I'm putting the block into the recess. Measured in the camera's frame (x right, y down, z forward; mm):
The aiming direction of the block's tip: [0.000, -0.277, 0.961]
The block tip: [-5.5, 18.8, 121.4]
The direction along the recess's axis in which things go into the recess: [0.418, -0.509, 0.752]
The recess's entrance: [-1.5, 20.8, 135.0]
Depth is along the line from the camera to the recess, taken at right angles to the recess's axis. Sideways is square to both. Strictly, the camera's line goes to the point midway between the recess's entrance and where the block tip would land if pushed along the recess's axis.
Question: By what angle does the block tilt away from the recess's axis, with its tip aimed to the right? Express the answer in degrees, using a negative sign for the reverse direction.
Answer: -13
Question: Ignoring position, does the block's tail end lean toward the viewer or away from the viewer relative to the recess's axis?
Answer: Toward
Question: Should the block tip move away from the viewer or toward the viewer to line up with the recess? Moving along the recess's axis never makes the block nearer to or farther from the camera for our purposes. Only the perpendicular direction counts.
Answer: Away
